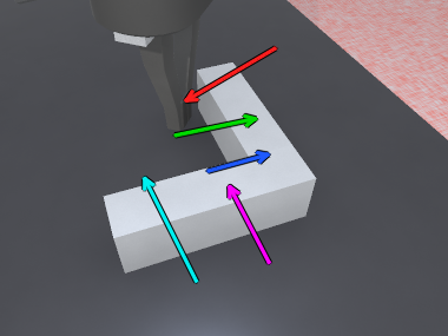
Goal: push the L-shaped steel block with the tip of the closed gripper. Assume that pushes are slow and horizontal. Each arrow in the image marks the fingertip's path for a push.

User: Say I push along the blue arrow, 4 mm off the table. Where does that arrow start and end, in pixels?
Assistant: From (208, 170) to (267, 154)

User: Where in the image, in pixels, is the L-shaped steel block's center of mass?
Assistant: (225, 165)

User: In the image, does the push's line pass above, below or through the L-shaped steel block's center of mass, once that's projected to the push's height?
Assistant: Above it

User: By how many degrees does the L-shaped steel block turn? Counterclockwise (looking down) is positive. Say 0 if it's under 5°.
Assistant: -23
